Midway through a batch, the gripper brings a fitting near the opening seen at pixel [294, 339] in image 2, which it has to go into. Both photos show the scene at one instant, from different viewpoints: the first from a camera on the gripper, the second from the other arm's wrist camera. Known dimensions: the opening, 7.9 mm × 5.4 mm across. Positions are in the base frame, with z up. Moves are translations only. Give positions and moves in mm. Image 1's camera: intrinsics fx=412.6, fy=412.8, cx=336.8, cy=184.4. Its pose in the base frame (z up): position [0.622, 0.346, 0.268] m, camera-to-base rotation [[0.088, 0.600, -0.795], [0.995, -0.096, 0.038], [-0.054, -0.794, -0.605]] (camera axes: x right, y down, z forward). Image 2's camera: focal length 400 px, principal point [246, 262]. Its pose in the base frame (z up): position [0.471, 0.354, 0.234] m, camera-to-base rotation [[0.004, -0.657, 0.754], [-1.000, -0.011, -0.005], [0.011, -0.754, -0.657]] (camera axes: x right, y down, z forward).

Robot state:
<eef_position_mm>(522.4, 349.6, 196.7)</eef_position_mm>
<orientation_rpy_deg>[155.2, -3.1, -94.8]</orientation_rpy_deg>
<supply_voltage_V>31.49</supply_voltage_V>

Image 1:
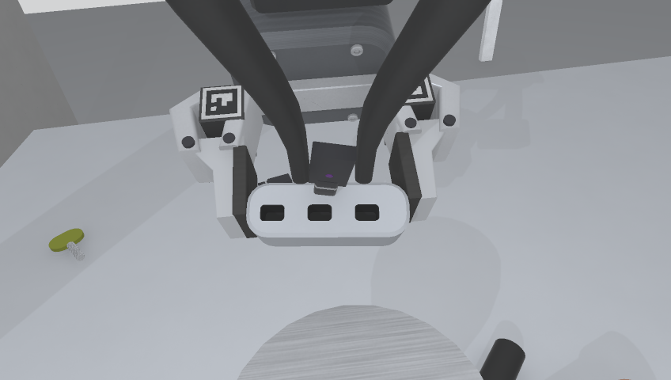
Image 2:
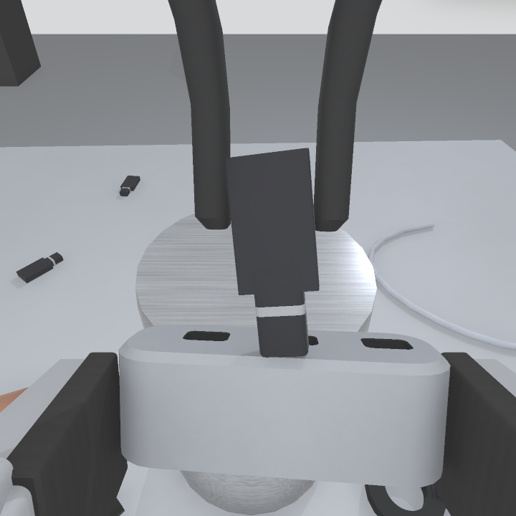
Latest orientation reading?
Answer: [155.2, -3.1, -94.8]
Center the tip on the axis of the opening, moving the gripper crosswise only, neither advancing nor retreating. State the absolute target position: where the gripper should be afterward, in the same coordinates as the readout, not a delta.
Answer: (529.1, 347.0, 192.1)
